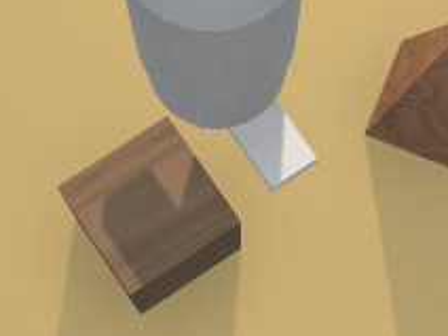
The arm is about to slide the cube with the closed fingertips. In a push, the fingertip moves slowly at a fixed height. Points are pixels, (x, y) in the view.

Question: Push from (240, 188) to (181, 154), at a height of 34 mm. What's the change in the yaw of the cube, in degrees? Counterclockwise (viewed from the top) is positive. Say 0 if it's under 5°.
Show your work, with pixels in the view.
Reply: In the view, it goes mostly left.
The center of mass is at (153, 219).
The push's line passes above the center of mass.
Pushing left, above the center of mass, turns it counterclockwise.
Answer: 13
